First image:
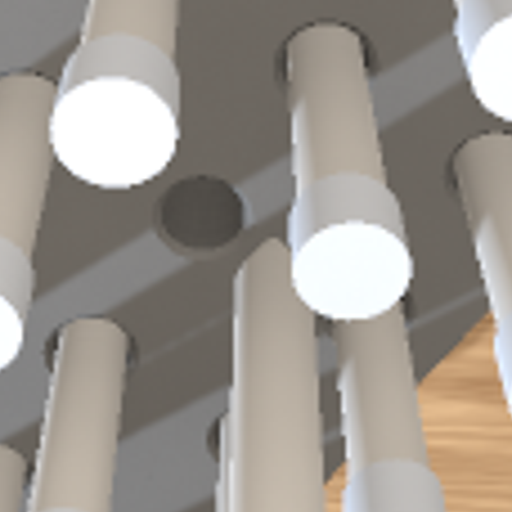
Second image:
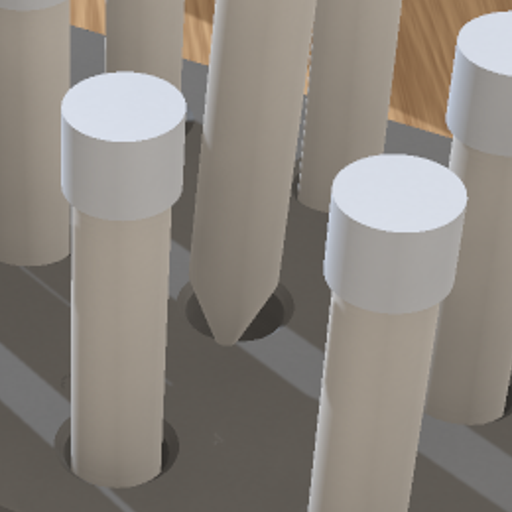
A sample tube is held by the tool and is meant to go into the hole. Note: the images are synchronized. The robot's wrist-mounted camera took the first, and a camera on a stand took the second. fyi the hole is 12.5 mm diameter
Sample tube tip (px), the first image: (273, 245)
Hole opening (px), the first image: (202, 218)
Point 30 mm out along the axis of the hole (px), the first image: (197, 350)
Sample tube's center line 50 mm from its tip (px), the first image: (276, 485)
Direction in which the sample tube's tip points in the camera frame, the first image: [-0.01, -0.40, 0.92]
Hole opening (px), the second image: (235, 304)
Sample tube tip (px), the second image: (226, 339)
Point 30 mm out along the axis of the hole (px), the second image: (249, 106)
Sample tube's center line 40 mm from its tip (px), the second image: (259, 56)
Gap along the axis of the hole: 3 mm
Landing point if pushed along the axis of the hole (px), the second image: (224, 358)
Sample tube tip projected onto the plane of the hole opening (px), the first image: (272, 233)
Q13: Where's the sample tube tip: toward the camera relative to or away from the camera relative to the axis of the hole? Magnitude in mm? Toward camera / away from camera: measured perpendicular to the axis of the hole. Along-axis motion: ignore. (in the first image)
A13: Away, 3 mm
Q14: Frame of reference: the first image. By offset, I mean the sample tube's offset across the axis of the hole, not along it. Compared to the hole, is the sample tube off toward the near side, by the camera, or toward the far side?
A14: Toward the far side, 3 mm.
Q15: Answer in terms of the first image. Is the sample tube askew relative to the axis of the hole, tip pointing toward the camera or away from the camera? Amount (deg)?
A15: Away, 2.4°
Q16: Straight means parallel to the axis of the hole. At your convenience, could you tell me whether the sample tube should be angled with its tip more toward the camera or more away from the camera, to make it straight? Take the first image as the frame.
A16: Toward
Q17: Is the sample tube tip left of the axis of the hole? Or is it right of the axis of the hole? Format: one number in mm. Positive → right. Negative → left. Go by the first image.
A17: +10
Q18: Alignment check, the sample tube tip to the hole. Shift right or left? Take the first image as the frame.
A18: Left
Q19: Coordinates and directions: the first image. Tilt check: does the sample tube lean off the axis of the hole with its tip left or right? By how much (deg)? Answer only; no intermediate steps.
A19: Right, 1.0°
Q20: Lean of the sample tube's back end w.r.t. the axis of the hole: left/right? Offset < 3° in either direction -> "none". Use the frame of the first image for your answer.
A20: none
